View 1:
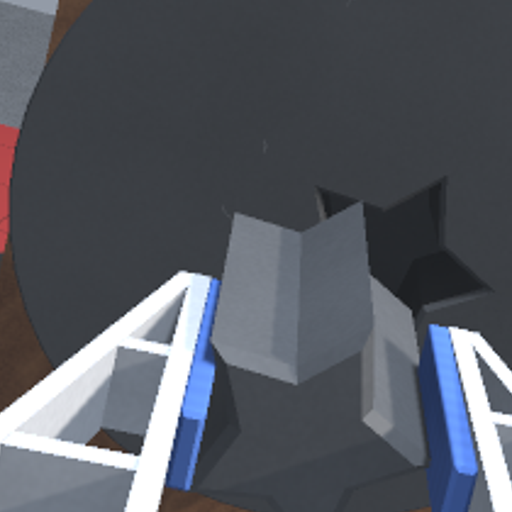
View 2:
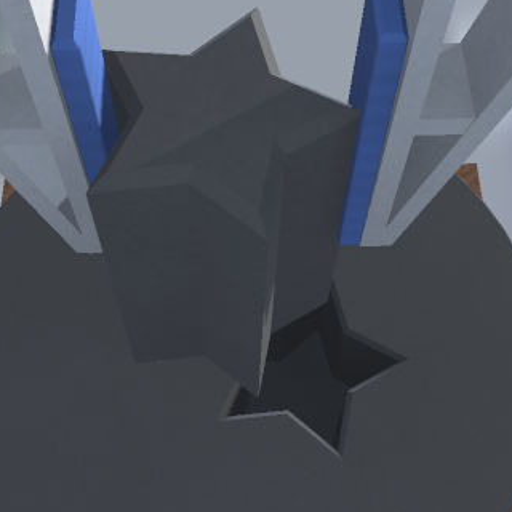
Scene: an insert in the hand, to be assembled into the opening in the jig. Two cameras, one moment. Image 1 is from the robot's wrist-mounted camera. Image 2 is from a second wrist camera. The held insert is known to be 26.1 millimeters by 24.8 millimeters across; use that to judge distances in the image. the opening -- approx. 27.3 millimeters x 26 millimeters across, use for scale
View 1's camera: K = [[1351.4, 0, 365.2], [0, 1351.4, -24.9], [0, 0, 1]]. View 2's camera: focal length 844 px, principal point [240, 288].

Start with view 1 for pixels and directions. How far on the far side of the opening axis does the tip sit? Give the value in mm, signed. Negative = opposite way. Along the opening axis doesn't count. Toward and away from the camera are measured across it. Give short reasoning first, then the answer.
View 1: tip at [307, 285], opening at [387, 267]
View 2: tip at [222, 308], opening at [302, 360]
Let g be the gap along the axis, d the offset away from view 1's camera, and s the offset to the right in view 1
s ≈ -10.9 mm
In view 1 it looks 1.0 mm out along the axis: 0.36 g + 0.93 d + 0.07 s = 1.0
In view 2 it looks 4.9 mm out along the axis: 0.38 g - 0.82 d + 0.43 s = 4.9
Solving: g = 16.0 mm, d = -4.3 mm
Final answer: -4.3
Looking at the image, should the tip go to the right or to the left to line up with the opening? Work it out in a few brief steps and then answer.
Tip at [307, 285], opening at [387, 267]
Gap along the axis ≈ 16.0 mm
Pushed straight in, it lands at [308, 242]
Its miss has a component of 77.2 px to the left
Scale that way ≈ 7.11 px/mm
Offset = 77.2 / 7.11 = 10.9 mm
Final answer: Right
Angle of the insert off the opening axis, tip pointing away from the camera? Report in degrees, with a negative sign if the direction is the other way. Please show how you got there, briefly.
Tip at [307, 285]
30 mm back along its center line: [304, 391]
If it were straight, that would be at [303, 391]
The difference has a component of 0.2 px further from the camera
At about 8.82 px/mm, that's 0.2 / 8.82 = 0.0 mm
Its rear end leans asin(0.0 / 30) = 0° that way
Final answer: 0
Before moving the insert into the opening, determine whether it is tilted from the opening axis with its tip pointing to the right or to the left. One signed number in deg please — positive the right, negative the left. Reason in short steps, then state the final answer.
Tip at [307, 285]
30 mm back along its center line: [304, 391]
If it were straight, that would be at [303, 391]
The difference has a component of 1.2 px to the right
At about 9.38 px/mm, that's 1.2 / 9.38 = 0.1 mm
Its rear end leans asin(0.1 / 30) = 0° that way
Final answer: 0
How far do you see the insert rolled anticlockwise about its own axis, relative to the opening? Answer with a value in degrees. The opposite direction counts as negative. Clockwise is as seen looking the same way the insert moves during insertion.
1
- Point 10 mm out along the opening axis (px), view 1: [390, 294]
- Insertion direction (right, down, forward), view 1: [-0.03, -0.15, 0.99]
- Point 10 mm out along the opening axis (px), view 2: [307, 332]
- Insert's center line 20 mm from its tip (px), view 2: [219, 230]
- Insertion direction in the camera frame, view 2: [0.00, 0.45, 0.89]
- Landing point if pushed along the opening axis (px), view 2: [224, 354]
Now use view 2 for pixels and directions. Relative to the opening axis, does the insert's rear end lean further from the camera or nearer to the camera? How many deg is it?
0°
